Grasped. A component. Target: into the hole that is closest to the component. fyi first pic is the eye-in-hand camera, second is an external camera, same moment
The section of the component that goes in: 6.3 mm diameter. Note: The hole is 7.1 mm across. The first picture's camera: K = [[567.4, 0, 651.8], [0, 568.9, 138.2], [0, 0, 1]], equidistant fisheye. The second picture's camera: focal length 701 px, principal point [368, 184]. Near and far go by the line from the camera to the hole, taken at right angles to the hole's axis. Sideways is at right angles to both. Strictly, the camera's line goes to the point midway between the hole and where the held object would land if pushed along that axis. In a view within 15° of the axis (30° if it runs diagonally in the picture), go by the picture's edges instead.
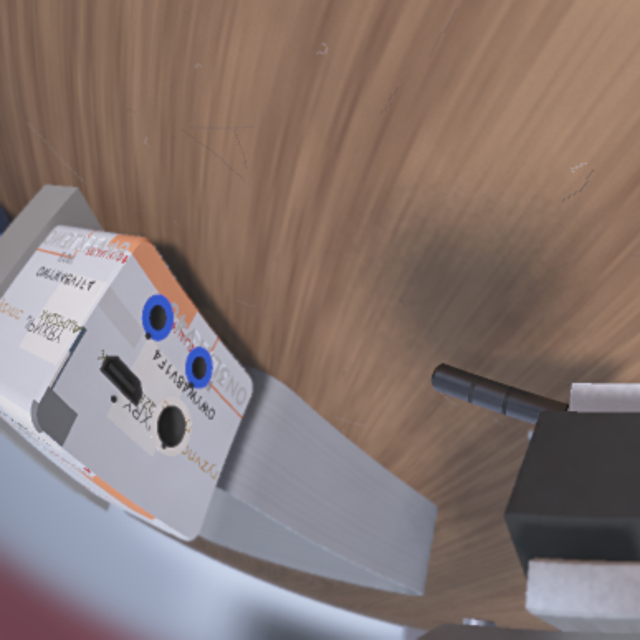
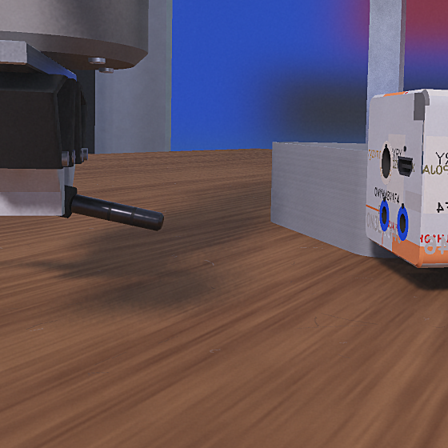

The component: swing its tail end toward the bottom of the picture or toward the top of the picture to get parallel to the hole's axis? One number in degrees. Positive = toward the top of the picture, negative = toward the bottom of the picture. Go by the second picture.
-13
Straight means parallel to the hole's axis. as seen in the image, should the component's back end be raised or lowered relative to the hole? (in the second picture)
it should be lowered.
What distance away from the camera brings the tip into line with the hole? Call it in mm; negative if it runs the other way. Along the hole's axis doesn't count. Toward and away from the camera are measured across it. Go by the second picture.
-5
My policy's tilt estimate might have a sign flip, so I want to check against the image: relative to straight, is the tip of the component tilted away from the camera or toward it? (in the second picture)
The tip is tilted toward the camera.
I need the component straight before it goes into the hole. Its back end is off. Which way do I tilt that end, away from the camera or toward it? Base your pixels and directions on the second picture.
Toward the camera.
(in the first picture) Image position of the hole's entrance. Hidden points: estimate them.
[158, 317]
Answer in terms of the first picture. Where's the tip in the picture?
[435, 375]
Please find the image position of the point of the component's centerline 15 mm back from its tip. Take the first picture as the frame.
[500, 397]
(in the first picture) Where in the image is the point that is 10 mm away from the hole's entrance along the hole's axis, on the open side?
[181, 323]
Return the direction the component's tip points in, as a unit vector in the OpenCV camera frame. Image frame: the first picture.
[-0.97, -0.23, 0.07]
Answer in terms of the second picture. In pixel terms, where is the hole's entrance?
[402, 223]
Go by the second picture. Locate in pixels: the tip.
[162, 222]
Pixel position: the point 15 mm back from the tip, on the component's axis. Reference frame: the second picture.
[117, 212]
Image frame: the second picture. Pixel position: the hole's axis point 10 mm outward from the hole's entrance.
[376, 223]
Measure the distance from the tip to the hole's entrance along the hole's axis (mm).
84
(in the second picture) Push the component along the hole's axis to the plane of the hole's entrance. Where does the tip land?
[398, 221]
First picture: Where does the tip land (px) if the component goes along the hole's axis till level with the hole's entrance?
[167, 330]
